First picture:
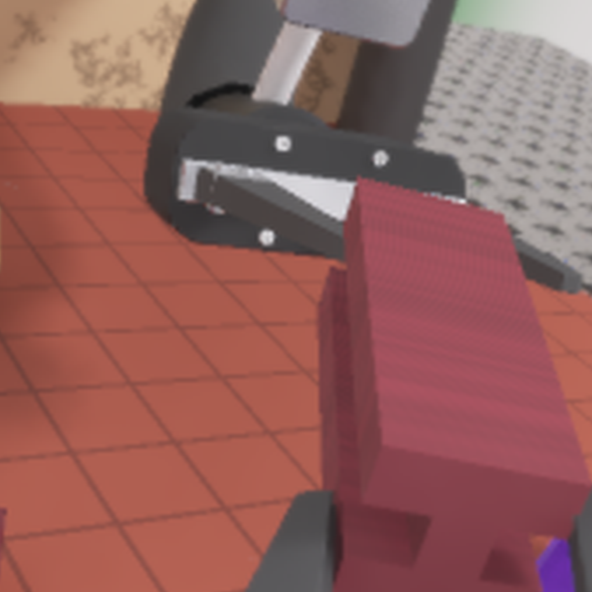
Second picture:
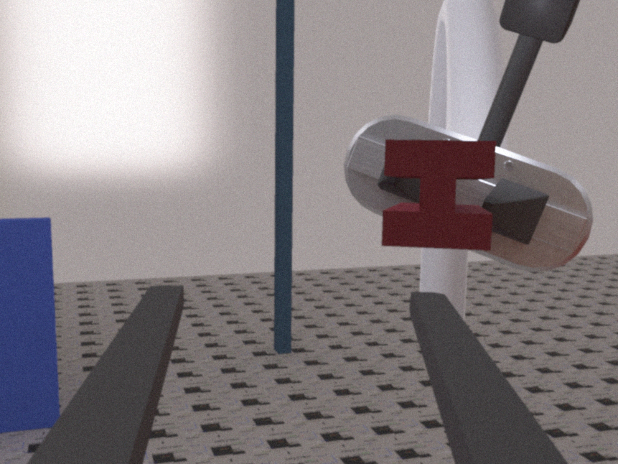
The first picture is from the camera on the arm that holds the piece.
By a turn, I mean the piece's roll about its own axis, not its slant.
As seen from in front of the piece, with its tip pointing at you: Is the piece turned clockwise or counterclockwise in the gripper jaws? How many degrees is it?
19 deg counterclockwise
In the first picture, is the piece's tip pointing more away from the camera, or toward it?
Away
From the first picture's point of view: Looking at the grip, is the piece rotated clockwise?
Yes
